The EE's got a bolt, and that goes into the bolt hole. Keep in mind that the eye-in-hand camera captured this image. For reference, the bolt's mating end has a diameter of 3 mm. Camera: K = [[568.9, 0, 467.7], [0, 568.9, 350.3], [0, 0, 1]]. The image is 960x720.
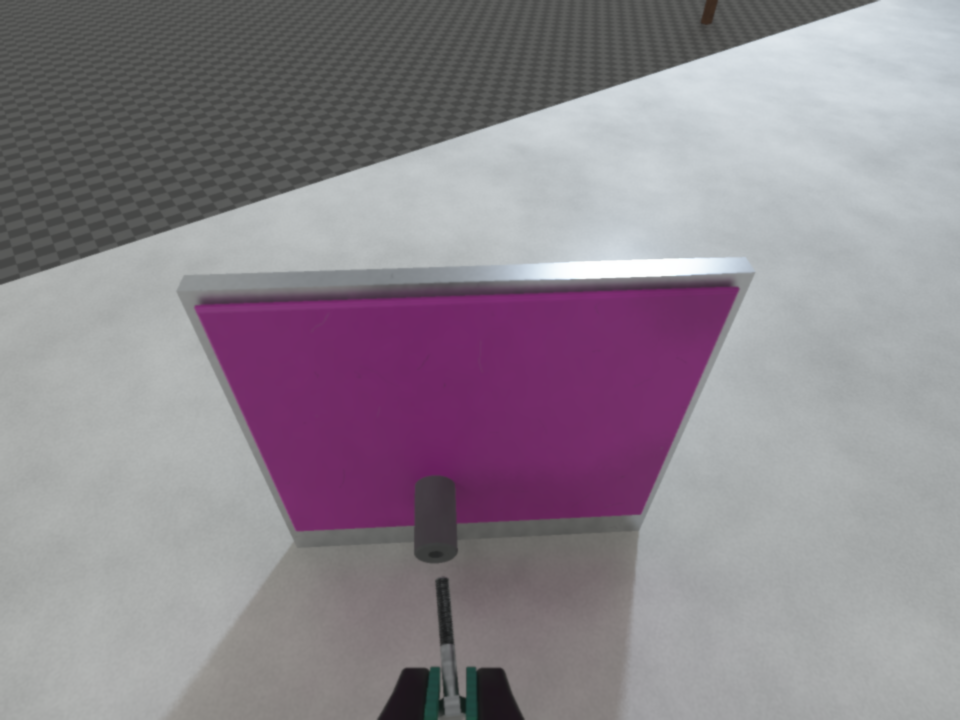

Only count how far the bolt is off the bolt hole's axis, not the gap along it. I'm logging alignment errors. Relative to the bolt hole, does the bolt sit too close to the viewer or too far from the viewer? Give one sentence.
It sits too far from the viewer.
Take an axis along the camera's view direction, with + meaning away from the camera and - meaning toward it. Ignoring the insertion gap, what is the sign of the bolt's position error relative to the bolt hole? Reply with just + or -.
+
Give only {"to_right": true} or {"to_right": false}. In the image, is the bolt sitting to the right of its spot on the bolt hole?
{"to_right": true}
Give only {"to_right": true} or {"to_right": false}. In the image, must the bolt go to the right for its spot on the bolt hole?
{"to_right": false}
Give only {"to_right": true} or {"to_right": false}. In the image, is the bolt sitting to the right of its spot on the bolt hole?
{"to_right": true}
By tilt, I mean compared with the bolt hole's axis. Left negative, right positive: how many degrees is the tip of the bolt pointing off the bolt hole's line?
-3°
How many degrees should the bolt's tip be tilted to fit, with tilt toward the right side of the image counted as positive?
3°
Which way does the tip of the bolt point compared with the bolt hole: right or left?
Left
